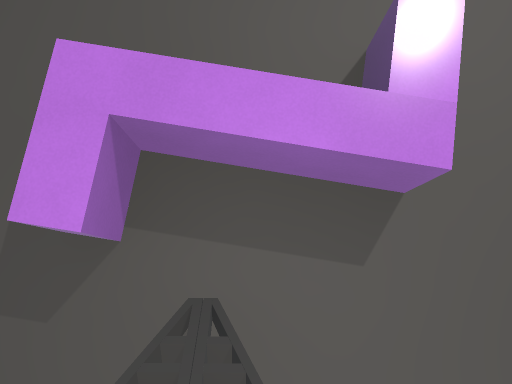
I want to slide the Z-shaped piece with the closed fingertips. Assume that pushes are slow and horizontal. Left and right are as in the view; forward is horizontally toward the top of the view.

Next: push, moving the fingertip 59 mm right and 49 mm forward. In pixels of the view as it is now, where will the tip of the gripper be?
(393, 145)

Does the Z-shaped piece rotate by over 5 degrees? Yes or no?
Yes
